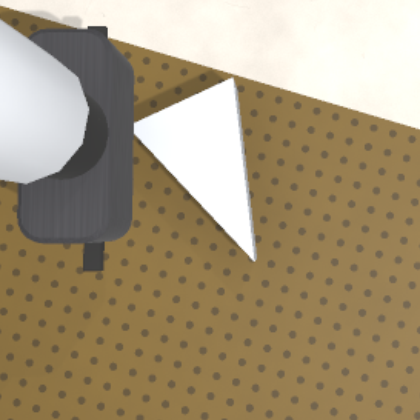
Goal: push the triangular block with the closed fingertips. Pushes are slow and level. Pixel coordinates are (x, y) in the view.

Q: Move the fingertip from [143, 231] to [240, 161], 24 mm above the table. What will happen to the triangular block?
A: It slides, and turns counterclockwise by about 45° (seen from above).
